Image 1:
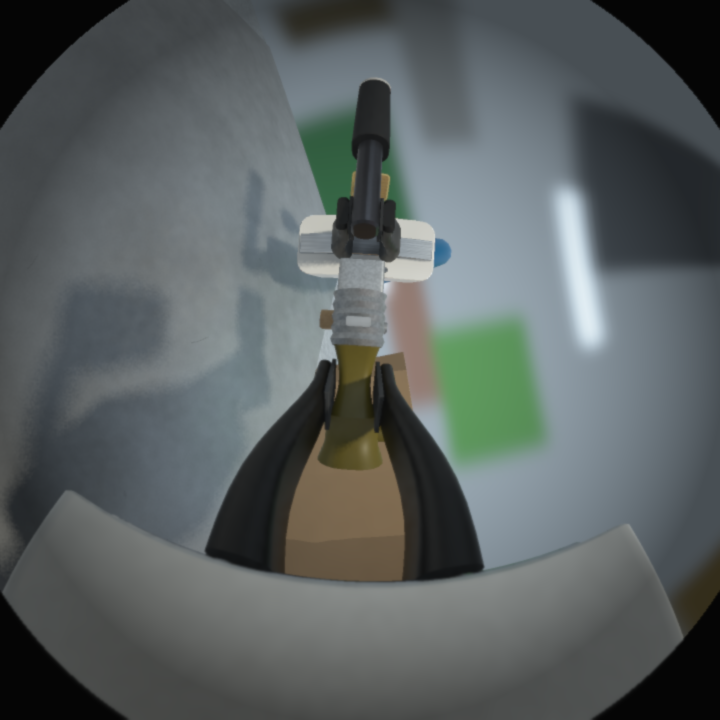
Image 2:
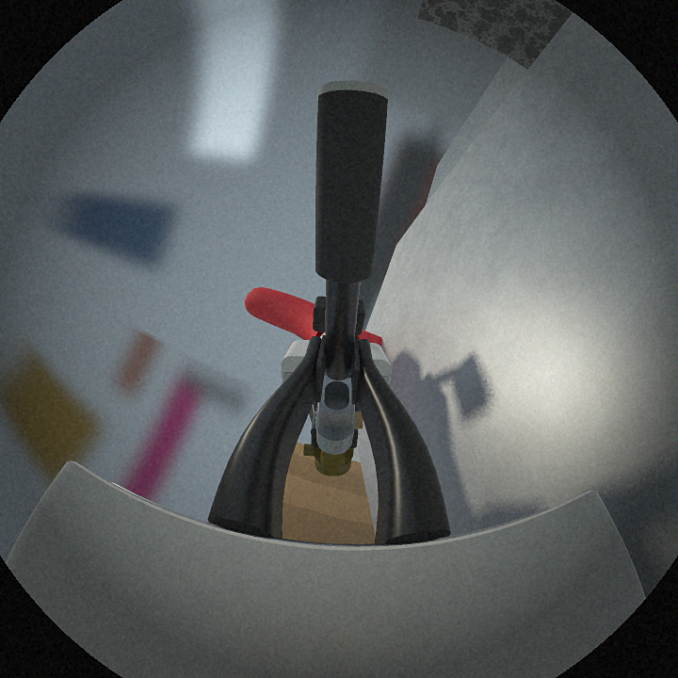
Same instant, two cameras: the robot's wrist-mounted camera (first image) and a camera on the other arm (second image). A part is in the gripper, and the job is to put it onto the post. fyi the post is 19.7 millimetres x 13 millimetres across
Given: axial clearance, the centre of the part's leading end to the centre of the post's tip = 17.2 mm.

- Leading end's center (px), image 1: [362, 268]
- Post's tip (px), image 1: [364, 231]
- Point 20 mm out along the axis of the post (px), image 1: [361, 270]
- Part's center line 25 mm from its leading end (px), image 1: [358, 320]
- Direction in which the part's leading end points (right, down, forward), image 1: [0.06, -1.00, -0.02]
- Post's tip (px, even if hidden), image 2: [338, 367]
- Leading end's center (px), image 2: [336, 394]
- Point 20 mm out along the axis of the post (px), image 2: [336, 391]
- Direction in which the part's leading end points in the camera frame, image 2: [0.04, -0.77, -0.64]
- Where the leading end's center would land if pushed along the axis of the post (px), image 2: [338, 374]
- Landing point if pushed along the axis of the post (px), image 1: [364, 236]
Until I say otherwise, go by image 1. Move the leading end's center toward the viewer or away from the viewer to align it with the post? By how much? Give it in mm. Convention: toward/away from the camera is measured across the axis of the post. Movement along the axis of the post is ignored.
4.8 mm toward
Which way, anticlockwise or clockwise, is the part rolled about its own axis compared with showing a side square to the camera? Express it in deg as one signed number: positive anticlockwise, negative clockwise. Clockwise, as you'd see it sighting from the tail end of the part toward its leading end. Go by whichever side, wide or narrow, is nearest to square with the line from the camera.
0
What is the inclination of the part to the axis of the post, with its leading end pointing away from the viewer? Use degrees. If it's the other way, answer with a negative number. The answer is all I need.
0
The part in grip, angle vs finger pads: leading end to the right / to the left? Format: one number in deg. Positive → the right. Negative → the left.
0
